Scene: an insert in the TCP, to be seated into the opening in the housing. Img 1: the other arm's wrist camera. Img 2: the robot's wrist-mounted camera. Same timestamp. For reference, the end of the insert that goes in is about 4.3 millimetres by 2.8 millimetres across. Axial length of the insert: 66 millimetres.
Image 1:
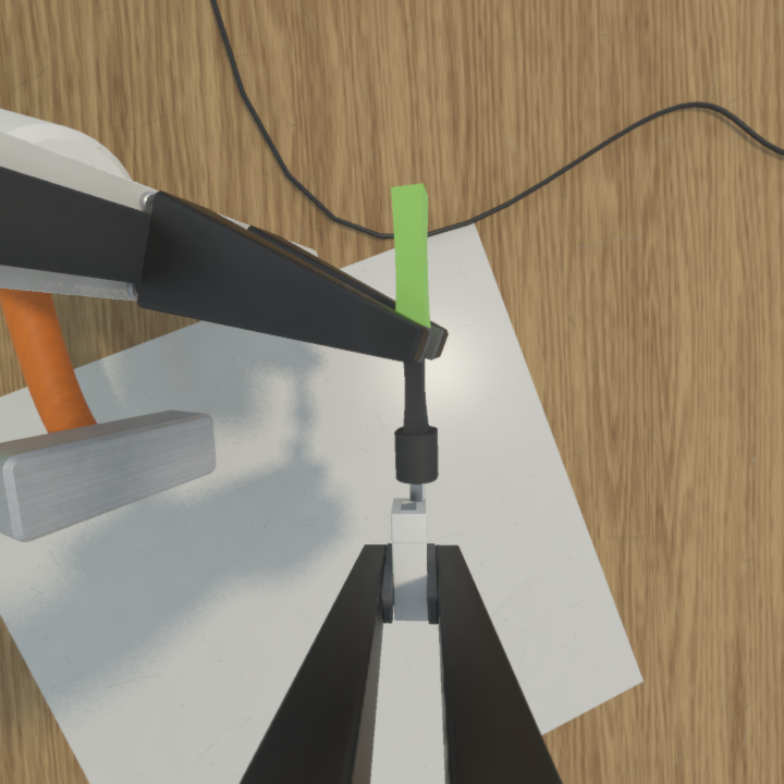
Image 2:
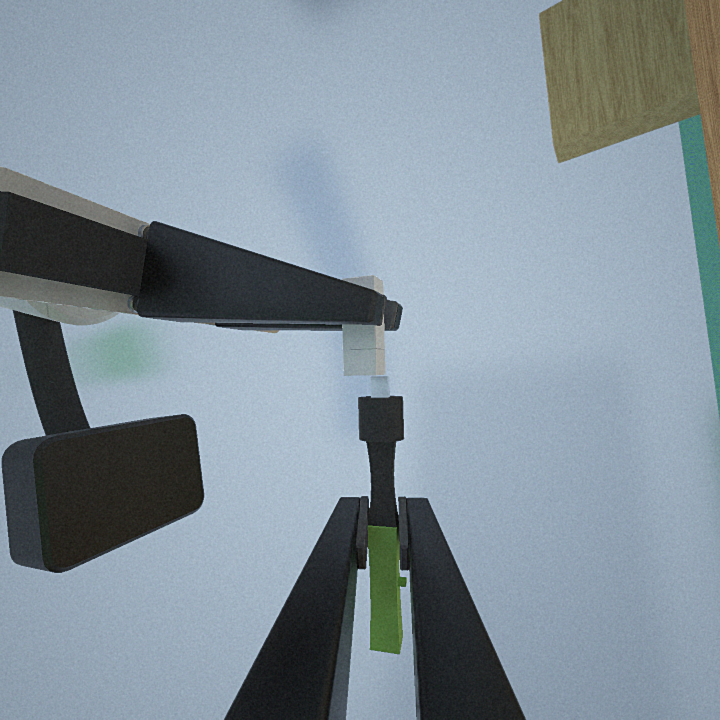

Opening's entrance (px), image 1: (408, 505)
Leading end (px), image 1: (418, 498)
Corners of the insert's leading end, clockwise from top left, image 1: (413, 494), (425, 495), (422, 502), (410, 501)
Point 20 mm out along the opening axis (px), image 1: (406, 414)
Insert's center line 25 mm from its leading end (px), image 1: (415, 387)
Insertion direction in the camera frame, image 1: [0.03, 0.99, 0.11]
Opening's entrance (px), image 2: (364, 375)
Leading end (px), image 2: (379, 376)
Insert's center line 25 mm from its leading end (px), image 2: (382, 476)
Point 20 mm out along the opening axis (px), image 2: (366, 455)
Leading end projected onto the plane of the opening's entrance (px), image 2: (379, 374)
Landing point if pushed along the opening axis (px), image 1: (418, 499)

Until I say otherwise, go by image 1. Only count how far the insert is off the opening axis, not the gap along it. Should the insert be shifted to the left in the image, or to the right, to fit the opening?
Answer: It should be shifted to the left.

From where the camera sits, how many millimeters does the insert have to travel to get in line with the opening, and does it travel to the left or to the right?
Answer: 2.1 mm, to the left

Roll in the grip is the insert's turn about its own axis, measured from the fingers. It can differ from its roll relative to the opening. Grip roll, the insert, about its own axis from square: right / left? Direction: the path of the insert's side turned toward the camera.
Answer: Right

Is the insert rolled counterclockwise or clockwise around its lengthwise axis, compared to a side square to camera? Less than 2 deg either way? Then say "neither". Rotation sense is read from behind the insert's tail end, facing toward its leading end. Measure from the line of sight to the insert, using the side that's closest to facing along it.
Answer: Clockwise

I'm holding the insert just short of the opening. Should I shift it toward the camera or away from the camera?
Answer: I should shift it toward the camera.

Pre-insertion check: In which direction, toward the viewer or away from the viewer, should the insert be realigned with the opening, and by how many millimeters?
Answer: Toward the viewer, 3.3 mm

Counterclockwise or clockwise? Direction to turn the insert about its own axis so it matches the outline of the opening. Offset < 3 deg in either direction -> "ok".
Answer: Counterclockwise
